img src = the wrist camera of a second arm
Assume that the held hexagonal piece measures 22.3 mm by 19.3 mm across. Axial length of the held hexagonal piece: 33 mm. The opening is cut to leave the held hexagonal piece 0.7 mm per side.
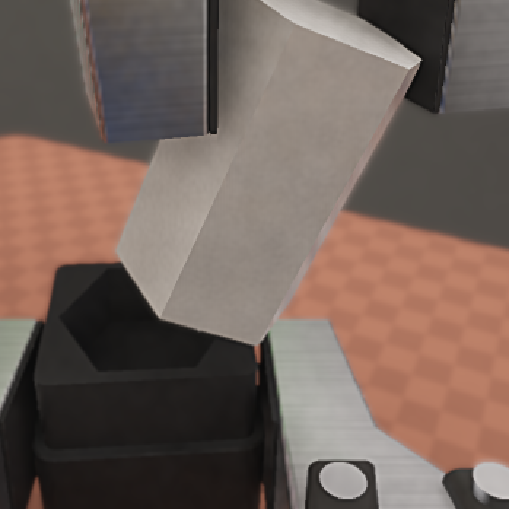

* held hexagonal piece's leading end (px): [204, 278]
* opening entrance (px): [147, 313]
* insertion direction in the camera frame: [-0.01, 0.88, 0.47]
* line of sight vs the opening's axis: 49°
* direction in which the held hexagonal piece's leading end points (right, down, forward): [-0.37, 0.84, 0.39]
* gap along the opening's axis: 11.4 mm
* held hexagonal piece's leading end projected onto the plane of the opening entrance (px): [204, 350]

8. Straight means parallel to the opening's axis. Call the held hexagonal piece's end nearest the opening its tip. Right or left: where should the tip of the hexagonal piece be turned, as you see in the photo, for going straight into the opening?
right

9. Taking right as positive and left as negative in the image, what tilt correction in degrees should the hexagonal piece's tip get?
22°

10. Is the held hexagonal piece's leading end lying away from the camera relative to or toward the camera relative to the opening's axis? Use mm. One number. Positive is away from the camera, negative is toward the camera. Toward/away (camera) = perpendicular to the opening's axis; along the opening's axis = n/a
-7.4

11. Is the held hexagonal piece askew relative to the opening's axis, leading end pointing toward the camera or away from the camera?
toward

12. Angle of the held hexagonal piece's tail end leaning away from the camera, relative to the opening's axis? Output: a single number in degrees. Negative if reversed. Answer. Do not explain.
2

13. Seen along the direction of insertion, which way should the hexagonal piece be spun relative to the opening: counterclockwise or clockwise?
It should be spun counterclockwise.

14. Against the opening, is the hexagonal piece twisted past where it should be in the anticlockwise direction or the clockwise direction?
clockwise
